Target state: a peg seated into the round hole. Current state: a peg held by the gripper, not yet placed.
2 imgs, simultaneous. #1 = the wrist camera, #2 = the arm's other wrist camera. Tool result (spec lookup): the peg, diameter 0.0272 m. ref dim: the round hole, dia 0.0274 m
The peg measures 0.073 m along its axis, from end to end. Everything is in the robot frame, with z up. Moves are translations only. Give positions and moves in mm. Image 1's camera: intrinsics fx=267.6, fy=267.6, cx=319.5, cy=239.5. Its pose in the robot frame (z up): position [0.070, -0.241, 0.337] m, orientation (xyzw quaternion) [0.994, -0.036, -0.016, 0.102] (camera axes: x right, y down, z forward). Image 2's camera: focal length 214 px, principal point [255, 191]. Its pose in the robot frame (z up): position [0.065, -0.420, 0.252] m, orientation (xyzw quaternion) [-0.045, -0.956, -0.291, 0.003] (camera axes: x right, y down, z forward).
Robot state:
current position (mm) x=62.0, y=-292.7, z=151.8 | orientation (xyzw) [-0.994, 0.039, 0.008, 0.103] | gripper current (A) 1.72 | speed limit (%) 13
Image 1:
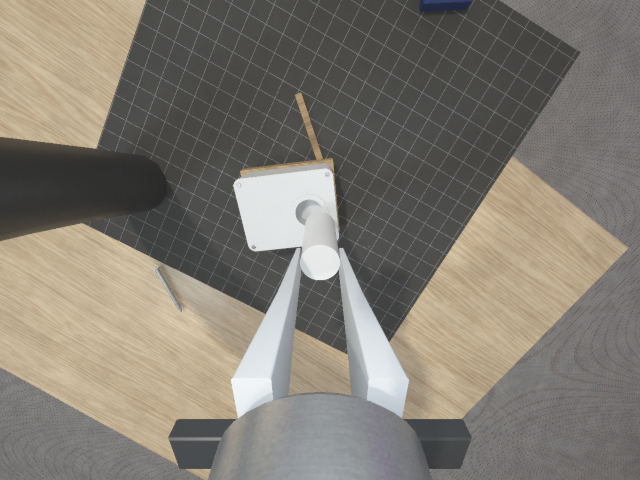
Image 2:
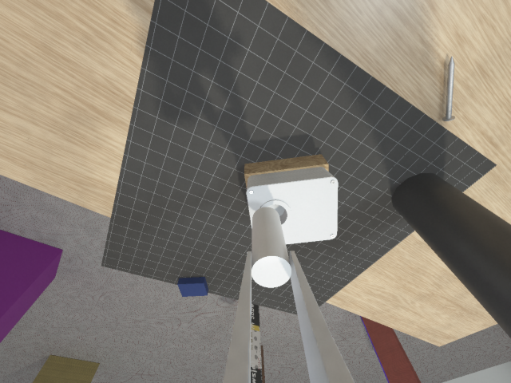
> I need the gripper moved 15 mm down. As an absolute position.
x=62.0, y=-292.7, z=136.8
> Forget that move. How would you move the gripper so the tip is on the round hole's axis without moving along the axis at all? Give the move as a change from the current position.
x=-10.0, y=6.9, z=1.5
